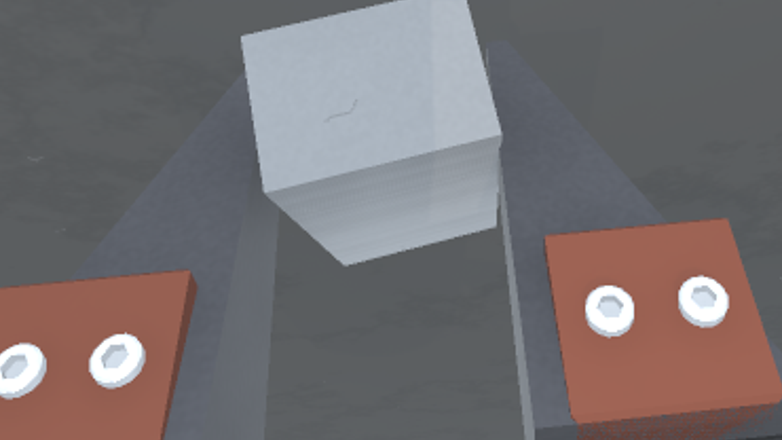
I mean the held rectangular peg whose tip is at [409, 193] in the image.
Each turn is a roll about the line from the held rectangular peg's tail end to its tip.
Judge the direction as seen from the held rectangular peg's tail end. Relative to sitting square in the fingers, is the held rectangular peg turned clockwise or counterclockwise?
Counterclockwise
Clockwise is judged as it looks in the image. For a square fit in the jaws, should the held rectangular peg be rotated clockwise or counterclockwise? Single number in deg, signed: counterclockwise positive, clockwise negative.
-8.9
